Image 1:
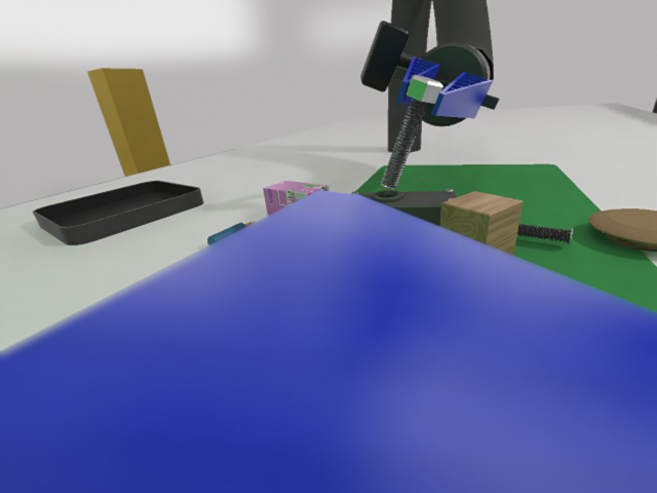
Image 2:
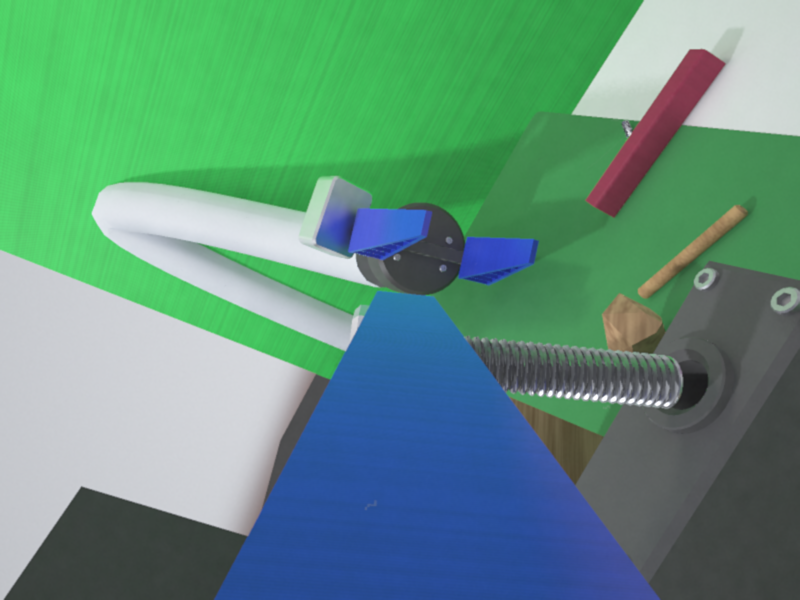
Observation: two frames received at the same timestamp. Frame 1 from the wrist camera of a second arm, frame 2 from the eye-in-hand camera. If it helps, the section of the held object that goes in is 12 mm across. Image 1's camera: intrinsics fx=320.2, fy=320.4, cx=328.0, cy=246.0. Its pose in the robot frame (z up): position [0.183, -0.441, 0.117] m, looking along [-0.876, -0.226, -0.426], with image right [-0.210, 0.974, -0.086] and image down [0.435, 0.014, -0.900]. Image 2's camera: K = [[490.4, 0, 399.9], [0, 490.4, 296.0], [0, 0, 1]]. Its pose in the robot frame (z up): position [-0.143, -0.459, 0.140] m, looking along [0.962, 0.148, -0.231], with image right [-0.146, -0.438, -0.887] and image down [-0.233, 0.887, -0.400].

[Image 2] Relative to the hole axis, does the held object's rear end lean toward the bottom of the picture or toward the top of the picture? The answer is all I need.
down
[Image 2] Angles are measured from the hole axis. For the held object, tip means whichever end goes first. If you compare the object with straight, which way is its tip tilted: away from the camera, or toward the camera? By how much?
Toward the camera, 9 degrees
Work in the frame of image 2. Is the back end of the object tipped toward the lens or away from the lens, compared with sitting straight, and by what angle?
Away from the lens, 9°
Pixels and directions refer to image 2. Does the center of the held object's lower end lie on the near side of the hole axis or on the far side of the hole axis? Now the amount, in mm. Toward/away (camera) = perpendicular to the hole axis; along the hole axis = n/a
3.4 mm to the near side
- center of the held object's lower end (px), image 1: [388, 185]
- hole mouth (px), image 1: [387, 194]
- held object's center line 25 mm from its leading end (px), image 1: [400, 152]
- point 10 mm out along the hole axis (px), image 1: [387, 180]
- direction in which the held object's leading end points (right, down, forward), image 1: [-0.22, 0.78, 0.58]
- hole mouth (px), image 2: [677, 381]
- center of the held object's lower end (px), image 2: [667, 381]
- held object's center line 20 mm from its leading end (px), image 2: [580, 373]
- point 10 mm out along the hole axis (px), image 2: [644, 365]
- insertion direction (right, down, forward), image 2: [0.89, 0.40, 0.23]
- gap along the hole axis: 5.6 mm
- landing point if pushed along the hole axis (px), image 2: [686, 390]
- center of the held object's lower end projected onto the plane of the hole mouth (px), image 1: [388, 192]
